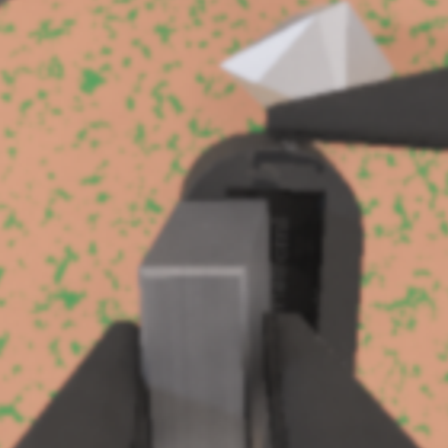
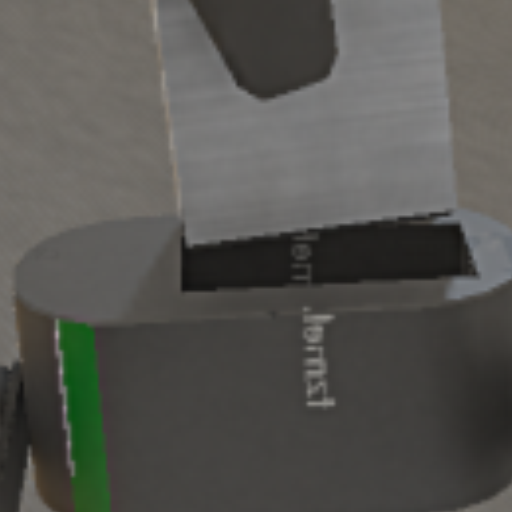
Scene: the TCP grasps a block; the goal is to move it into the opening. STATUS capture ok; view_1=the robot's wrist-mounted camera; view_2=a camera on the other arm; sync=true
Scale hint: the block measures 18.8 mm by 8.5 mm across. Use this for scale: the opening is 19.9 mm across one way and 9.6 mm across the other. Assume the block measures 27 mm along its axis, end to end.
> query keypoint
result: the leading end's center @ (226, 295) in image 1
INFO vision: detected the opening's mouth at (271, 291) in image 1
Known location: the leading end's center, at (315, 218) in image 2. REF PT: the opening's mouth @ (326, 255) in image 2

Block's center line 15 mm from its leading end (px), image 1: (210, 341)
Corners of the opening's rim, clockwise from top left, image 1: (225, 186), (326, 191), (314, 392), (216, 388)
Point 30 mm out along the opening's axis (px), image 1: (291, 370)
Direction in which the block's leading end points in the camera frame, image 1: [0.14, -0.32, 0.94]
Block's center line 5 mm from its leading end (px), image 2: (308, 150)
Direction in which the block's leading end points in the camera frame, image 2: [0.12, 0.90, 0.42]
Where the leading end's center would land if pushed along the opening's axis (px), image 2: (315, 232)
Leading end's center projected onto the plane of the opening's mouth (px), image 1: (226, 293)
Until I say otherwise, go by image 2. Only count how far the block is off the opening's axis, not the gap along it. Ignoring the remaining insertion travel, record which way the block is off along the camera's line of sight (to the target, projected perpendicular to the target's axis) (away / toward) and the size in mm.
Away, 4 mm
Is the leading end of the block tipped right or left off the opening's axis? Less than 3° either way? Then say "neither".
Right
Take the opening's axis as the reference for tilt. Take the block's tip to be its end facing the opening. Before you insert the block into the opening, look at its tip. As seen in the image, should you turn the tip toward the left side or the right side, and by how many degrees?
The left side, 4 degrees
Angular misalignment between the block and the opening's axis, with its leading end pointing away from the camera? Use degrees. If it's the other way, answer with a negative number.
-6
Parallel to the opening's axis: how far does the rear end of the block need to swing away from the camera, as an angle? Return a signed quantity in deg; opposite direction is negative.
-6
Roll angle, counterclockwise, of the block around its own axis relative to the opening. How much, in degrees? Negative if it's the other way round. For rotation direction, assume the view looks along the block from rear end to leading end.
5
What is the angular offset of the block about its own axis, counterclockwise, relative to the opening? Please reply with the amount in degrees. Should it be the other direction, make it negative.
5
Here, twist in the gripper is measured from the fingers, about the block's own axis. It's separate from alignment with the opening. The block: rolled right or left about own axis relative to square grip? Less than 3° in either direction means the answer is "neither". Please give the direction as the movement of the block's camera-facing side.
neither
